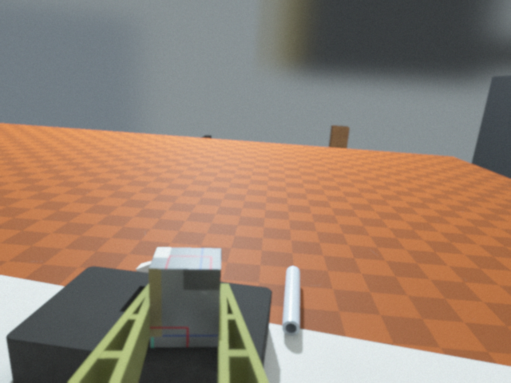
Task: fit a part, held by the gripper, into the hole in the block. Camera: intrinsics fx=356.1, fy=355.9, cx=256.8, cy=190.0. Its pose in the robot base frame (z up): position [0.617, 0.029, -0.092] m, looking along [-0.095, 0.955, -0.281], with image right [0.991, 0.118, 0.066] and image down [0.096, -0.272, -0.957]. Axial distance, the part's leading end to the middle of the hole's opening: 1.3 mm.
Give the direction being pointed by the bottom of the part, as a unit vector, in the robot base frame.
[0.00, 0.00, -1.00]

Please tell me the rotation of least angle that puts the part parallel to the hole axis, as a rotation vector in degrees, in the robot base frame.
[0, 0, 0]

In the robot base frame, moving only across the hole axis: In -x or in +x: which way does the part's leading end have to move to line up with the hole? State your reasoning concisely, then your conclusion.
Move right ≈ -10.5 mm, along [0.94, 0.34, 0.00]
Move away from the camera ≈ 24.1 mm, along [-0.34, 0.94, 0.00]
x: -10.5 × 0.94 + 24.1 × -0.34 = -18.1 mm
=> -x

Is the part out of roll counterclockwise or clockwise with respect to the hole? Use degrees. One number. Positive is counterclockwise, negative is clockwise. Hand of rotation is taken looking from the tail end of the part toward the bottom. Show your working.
Across its bottom, its midline runs from [154, 332] to [218, 332]
Matched to the hole, that would run from [156, 328] to [217, 336]
So it's rolled about 12° counterclockwise
=> 12

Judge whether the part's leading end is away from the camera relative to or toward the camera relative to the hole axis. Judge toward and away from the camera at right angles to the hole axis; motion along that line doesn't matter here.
toward

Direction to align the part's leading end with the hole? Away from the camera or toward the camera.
away

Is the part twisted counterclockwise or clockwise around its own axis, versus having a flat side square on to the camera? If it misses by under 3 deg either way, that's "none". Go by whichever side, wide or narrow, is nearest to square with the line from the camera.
clockwise

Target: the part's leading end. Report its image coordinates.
[186, 332]

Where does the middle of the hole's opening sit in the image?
[161, 301]

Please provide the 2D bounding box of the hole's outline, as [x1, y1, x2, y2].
[119, 285, 198, 320]

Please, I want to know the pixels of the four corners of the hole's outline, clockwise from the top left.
[140, 285], [198, 293], [184, 320], [119, 311]

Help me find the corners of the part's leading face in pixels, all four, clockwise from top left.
[158, 319], [218, 318], [218, 347], [150, 347]

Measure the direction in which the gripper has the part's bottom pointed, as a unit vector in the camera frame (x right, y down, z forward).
[-0.07, 0.96, 0.28]

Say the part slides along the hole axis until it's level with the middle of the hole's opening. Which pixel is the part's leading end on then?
[186, 335]
